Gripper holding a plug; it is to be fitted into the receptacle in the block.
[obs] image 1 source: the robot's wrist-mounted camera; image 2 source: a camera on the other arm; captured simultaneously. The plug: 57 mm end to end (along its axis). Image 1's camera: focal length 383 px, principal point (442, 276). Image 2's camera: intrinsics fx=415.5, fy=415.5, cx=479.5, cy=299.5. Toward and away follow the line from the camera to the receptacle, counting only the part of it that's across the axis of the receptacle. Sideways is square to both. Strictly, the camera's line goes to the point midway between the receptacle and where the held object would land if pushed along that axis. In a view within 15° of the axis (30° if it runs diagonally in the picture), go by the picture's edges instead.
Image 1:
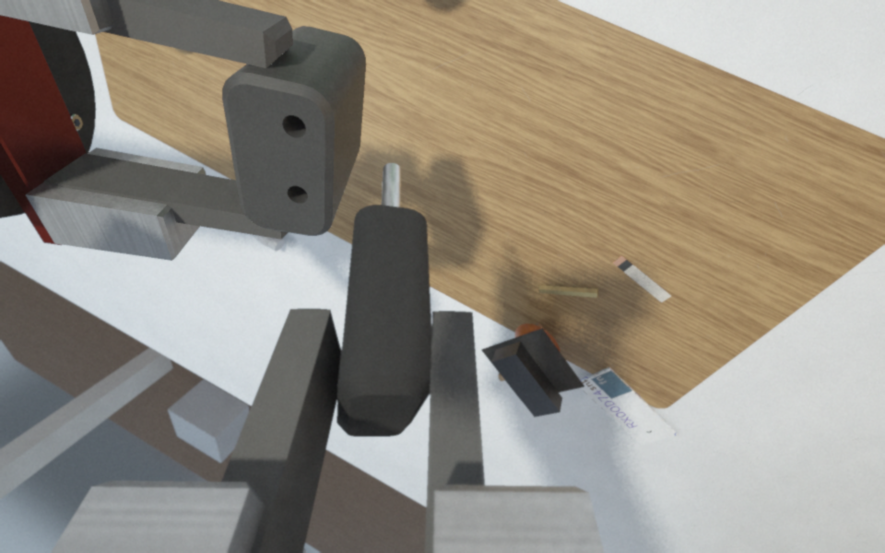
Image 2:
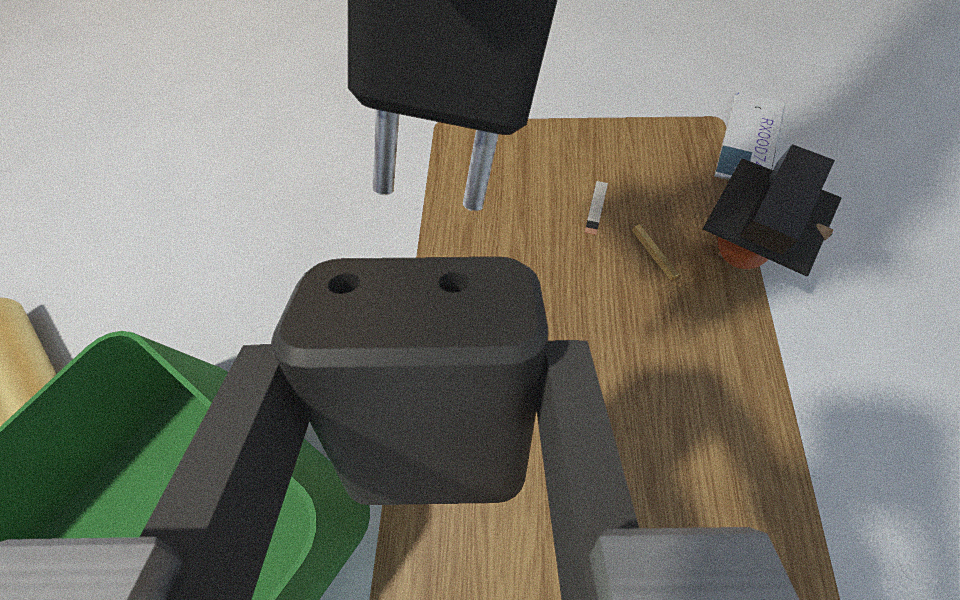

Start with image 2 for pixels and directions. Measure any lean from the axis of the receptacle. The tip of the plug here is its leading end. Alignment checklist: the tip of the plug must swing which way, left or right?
right
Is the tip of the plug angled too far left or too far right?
Too far left
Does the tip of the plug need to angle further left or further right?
Further right
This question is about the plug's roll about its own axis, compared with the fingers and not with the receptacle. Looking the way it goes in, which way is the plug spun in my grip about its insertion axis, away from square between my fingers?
Clockwise
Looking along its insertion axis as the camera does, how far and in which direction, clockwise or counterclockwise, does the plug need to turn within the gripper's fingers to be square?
It needs to turn 12° counterclockwise in the fingers.
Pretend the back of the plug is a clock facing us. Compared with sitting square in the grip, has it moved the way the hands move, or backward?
It has moved the way the hands move, 12°.
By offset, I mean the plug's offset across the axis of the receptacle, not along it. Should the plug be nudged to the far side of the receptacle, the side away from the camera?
No
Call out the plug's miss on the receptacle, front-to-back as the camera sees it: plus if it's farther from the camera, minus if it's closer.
+23 mm
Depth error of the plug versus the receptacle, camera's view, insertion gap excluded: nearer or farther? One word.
farther
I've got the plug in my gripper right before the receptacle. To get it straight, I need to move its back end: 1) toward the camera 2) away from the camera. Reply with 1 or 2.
1
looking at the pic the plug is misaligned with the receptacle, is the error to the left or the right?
to the right
